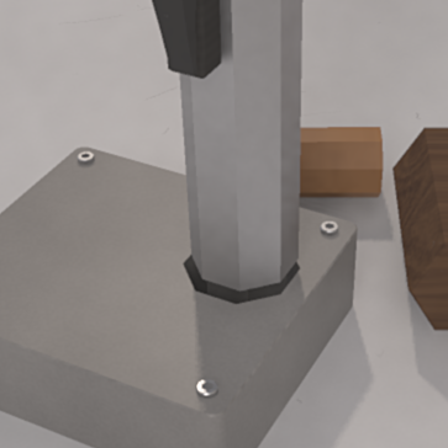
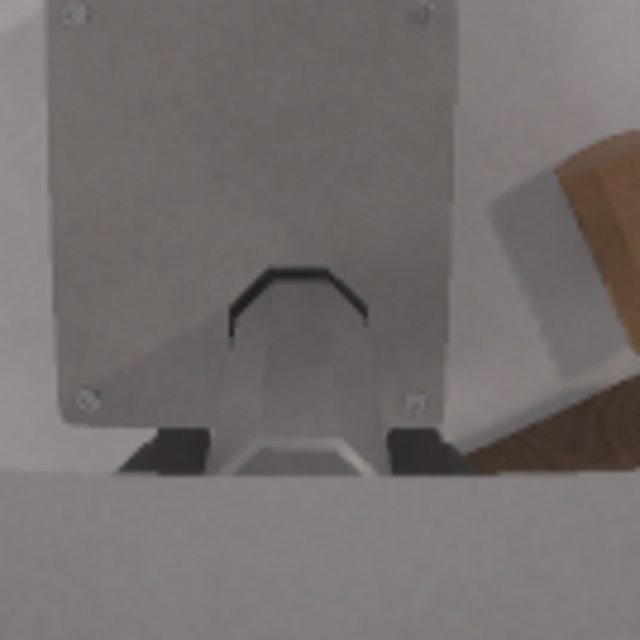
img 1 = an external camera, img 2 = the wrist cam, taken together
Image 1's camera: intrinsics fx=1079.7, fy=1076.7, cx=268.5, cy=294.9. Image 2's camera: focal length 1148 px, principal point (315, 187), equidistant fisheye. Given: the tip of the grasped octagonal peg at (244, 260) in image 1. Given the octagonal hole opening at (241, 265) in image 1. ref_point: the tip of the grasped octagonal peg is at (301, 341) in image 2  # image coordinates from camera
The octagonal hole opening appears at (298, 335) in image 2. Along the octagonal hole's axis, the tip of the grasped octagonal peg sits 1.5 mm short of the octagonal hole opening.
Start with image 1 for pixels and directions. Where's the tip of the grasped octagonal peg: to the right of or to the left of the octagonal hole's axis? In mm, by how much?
Right, 0.7 mm
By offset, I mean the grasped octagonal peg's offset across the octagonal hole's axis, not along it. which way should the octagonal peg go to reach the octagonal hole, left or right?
left
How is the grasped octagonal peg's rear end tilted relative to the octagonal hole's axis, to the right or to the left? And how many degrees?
Left, 0.1°
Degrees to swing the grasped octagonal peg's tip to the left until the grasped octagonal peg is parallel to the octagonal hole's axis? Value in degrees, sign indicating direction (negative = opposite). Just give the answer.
0.1
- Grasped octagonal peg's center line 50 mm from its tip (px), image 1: (239, 47)
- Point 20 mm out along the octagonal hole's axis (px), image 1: (239, 188)
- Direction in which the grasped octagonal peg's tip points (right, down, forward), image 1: [0.01, 0.76, 0.65]
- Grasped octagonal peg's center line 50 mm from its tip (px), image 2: (298, 459)
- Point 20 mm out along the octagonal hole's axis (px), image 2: (297, 374)
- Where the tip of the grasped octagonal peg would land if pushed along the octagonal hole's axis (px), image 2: (301, 339)
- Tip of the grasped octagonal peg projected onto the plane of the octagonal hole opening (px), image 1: (245, 265)
